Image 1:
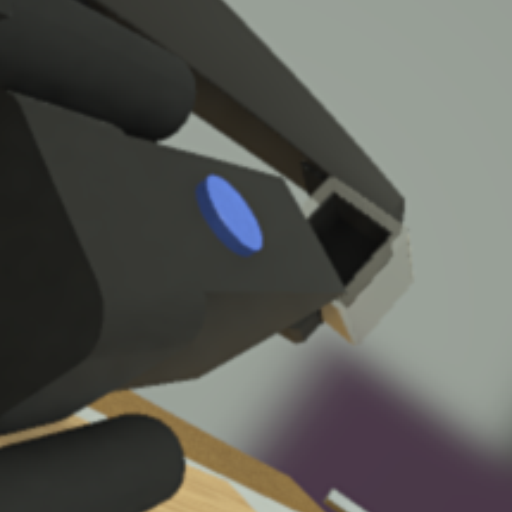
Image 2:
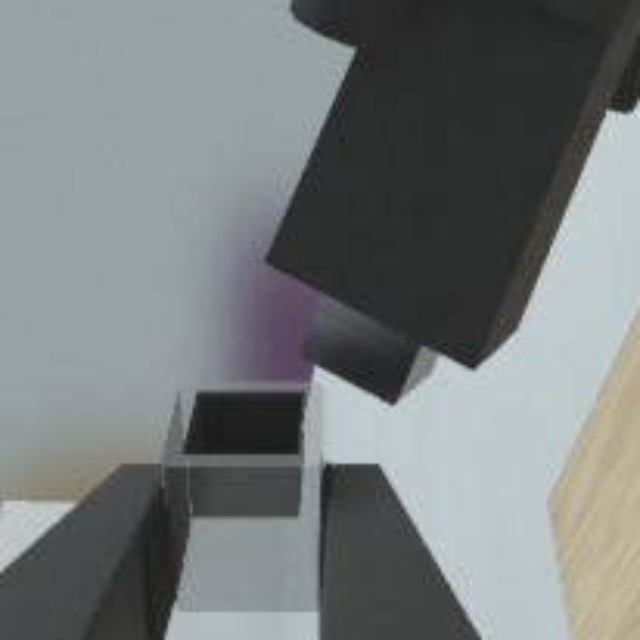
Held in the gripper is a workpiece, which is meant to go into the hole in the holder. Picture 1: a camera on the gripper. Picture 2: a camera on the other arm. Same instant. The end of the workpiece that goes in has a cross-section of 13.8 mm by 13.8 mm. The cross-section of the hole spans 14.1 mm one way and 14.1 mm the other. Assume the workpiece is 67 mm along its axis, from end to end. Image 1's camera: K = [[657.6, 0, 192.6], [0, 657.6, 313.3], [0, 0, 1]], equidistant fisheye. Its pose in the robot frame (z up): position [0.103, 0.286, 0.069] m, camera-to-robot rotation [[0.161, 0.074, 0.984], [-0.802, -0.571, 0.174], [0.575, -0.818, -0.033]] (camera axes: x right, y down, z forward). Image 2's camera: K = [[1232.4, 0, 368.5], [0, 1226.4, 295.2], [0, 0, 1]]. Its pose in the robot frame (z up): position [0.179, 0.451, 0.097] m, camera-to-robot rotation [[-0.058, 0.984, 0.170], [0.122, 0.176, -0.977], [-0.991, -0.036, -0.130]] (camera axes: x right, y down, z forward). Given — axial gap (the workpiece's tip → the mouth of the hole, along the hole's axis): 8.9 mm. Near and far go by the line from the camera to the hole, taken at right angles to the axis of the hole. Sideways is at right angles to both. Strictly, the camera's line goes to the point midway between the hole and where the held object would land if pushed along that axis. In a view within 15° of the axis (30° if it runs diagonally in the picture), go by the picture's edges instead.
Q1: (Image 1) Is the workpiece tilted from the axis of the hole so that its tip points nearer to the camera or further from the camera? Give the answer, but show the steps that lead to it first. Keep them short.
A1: Tip at [265, 281]
50 mm back along its center line: [78, 277]
If it were straight, that would be at [150, 114]
The difference has a component of 89.6 px nearer to the camera
At about 7.49 px/mm, that's 89.6 / 7.49 = 12.0 mm
Its back end leans asin(12.0 / 50) = 14° that way, so its tip points further from the camera
Answer: further
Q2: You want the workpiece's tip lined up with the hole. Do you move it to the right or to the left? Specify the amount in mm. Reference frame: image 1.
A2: 14.8 mm right
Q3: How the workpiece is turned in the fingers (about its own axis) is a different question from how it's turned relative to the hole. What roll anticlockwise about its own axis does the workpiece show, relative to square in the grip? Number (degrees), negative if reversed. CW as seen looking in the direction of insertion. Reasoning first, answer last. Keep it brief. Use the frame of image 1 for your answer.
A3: Across its tip, its midline runs from [248, 249] to [282, 315]
Square in the fingers, that would run from [266, 243] to [264, 320]
So it's rolled about 31° anticlockwise
Answer: 31
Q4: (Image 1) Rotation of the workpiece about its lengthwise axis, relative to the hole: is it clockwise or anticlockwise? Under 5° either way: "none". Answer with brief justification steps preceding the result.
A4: Across its tip, its midline runs from [248, 249] to [282, 315]
Matched to the hole, that would run from [237, 259] to [293, 305]
So it's rolled about 24° clockwise
Answer: clockwise
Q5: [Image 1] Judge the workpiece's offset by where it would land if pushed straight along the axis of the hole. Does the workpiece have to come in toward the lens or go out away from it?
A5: out
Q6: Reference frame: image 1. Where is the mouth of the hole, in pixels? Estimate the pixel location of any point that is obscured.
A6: [336, 240]
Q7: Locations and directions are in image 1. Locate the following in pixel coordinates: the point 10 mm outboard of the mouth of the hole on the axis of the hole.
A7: [328, 215]
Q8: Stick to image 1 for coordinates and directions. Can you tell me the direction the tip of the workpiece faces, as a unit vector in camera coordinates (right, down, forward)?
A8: [0.49, -0.03, 0.87]
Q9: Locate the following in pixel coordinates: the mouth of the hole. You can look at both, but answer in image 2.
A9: [246, 421]
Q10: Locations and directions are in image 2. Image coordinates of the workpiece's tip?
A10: [365, 368]
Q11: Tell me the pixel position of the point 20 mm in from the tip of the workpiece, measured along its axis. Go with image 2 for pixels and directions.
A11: [423, 230]
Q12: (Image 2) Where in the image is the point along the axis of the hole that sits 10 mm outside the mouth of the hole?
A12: [243, 357]
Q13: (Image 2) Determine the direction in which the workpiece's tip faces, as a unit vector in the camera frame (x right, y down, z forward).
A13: [-0.36, 0.87, 0.34]
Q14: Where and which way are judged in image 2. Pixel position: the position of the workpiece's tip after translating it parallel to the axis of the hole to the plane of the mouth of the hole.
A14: [365, 425]
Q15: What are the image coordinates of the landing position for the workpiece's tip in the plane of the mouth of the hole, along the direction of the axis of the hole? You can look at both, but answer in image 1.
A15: [276, 299]
